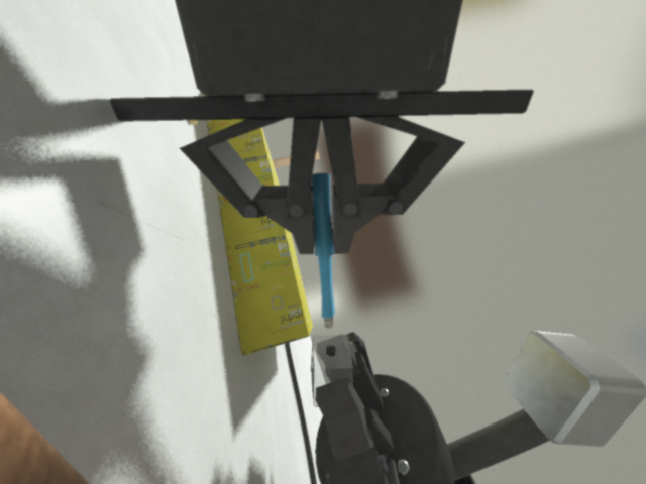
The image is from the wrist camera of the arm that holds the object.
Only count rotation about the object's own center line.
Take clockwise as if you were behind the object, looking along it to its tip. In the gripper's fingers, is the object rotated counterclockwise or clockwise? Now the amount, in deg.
Clockwise, 13°
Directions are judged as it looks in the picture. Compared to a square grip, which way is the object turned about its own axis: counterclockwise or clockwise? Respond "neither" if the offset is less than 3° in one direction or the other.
Clockwise
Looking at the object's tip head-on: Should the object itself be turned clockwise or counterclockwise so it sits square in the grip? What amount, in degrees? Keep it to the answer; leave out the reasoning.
Clockwise, 13°
